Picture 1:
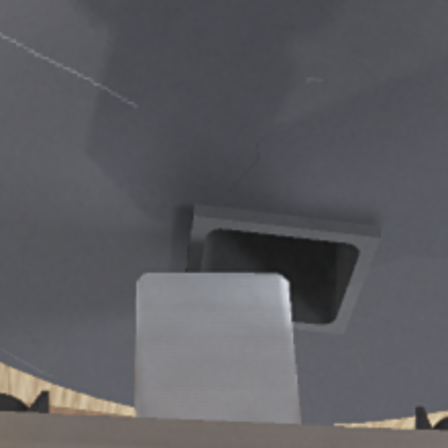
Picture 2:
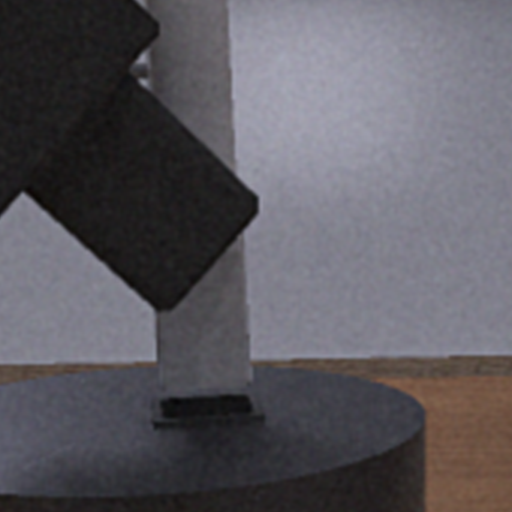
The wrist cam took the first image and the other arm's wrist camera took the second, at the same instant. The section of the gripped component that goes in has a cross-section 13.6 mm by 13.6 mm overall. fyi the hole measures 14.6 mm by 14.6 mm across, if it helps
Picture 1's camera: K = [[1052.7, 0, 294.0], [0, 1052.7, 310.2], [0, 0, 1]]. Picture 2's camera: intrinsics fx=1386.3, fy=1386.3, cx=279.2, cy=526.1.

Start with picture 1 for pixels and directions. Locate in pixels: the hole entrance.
(274, 279)

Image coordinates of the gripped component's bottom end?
(208, 311)

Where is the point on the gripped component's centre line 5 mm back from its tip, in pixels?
(210, 357)

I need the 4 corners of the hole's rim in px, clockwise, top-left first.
(207, 226), (363, 244), (333, 326), (194, 311)

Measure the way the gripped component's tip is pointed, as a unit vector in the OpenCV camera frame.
[-0.09, -0.85, 0.52]

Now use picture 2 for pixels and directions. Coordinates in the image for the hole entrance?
(206, 405)

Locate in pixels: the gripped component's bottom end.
(204, 384)

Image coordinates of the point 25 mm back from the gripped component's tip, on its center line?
(194, 218)

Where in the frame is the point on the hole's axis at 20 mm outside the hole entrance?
(199, 279)

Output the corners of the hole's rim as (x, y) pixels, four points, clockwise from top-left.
(159, 398), (247, 393), (255, 413), (161, 418)

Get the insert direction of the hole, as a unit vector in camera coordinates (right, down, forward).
[0.04, 0.95, 0.31]

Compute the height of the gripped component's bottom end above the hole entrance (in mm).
4.7 mm

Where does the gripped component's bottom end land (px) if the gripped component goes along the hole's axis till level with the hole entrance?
(205, 414)

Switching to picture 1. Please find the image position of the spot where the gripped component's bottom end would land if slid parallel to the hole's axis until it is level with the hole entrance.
(211, 270)

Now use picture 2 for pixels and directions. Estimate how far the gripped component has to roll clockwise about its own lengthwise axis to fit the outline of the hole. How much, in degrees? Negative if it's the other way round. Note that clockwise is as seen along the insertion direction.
1

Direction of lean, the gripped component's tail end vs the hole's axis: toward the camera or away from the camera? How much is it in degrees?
away, 6°

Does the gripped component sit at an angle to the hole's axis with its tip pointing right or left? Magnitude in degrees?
0°

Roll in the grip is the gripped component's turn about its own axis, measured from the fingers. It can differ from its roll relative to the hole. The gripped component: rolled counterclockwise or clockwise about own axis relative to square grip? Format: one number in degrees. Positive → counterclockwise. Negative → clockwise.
-6

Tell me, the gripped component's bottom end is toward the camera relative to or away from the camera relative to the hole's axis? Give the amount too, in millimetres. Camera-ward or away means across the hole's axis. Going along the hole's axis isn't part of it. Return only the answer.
toward, 6.3 mm

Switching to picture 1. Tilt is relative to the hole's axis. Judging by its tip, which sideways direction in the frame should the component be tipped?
Right

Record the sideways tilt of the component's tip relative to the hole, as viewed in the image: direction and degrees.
Left, 6°
